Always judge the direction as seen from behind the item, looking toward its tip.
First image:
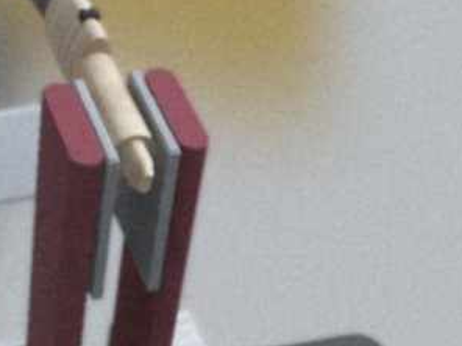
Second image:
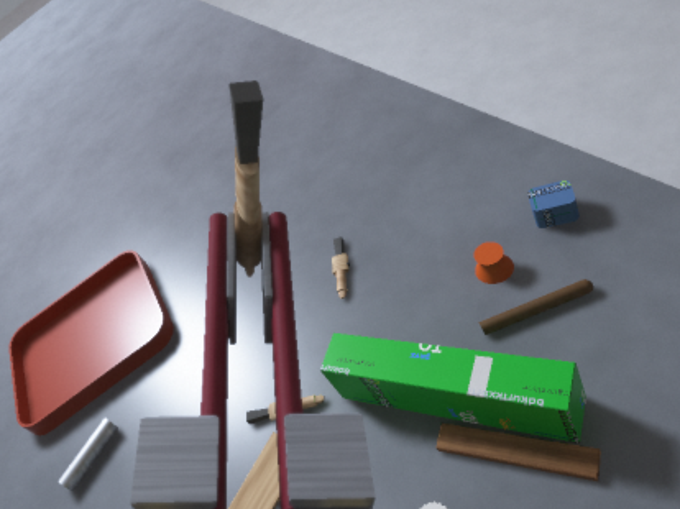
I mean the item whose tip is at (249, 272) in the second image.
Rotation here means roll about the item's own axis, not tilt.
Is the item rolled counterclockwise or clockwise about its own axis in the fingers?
counterclockwise
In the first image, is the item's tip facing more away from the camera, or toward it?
toward
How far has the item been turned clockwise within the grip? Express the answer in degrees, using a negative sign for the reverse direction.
-9
